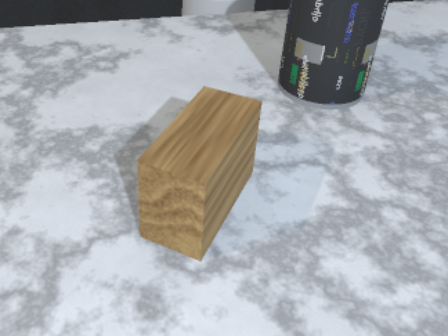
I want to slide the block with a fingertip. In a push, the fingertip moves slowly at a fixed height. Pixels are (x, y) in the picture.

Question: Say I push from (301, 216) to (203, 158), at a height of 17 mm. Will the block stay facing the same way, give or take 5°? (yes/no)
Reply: no
